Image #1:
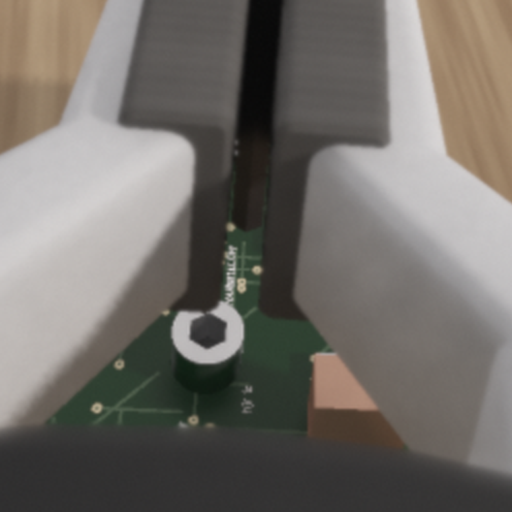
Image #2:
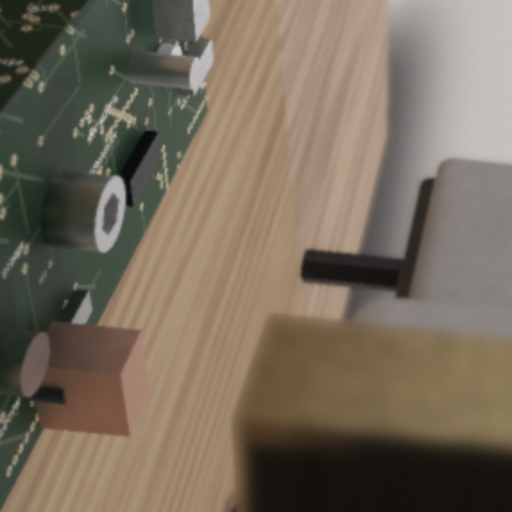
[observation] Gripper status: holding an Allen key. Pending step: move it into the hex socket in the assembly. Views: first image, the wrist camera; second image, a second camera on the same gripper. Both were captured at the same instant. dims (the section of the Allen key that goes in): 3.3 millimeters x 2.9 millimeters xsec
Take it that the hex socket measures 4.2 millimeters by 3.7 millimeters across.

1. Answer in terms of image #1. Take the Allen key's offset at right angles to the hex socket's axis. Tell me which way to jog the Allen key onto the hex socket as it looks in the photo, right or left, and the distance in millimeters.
Left, 2.9 millimeters
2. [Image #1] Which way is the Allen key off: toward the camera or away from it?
Toward the camera, 1.2 mm.
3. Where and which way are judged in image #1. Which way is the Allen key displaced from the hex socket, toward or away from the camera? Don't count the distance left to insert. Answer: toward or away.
toward
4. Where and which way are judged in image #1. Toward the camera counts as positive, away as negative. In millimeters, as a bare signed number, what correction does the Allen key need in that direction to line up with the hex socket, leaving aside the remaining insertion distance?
-1.2
